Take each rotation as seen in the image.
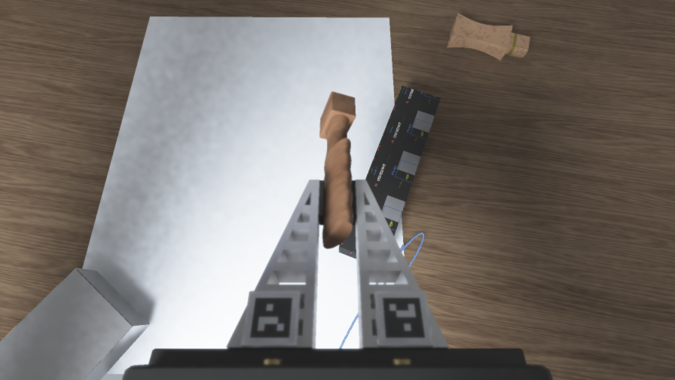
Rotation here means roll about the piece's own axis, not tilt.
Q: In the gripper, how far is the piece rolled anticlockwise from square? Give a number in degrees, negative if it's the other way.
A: -19
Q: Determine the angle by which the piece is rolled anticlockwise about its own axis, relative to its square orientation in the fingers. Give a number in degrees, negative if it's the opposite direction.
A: -19
